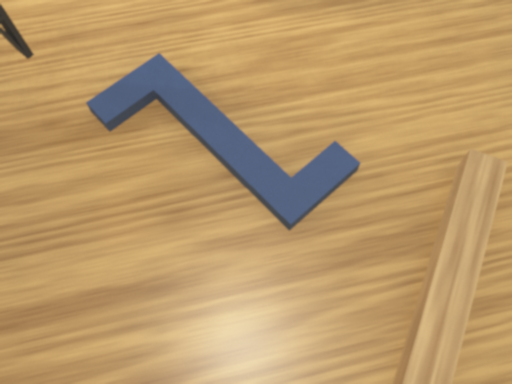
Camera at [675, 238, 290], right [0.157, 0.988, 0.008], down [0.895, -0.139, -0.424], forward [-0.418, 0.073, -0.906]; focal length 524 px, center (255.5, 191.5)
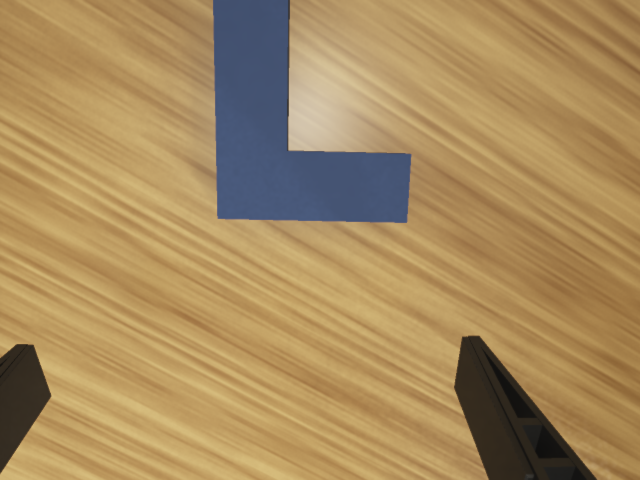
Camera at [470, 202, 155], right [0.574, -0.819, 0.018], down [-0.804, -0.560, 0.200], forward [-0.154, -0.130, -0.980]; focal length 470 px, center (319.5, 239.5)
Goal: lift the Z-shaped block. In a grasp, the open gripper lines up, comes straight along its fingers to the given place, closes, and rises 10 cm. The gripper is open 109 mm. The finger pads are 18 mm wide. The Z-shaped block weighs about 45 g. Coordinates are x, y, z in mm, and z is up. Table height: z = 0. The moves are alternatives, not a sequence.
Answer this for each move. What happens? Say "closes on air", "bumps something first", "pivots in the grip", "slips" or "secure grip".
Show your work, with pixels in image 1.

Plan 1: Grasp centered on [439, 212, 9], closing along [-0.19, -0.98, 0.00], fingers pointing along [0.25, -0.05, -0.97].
Open fingertips: [78, 57] and [240, 62]
Their height above the table: 9 mm
Way in: clear.
The fingers overlap it by 3 mm from their tips.
They meet a corner or a slope.
That's too steep for friction to hold.
Answer: slips

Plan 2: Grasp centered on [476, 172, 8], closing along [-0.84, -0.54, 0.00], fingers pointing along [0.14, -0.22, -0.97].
Open fingertips: [54, 62] and [152, 171]
Their height above the table: 8 mm
Way in: clear.
The fingers overlap it by 5 mm from their tips.
Width at the pads: 21 mm
Once gripped, the pads press on it head-on.
Weight: about 45 g
Center of mass: [220, 136]
The pads can hold that.
Answer: secure grip

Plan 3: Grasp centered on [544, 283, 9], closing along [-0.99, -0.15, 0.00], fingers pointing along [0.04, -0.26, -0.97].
Open fingertips: [263, 110] and [324, 268]
Their height above the table: 9 mm
Way in: clear.
The fingers overlap it by 3 mm from their tips.
They meet a corner or a slope.
That's too steep for friction to hold.
Answer: slips
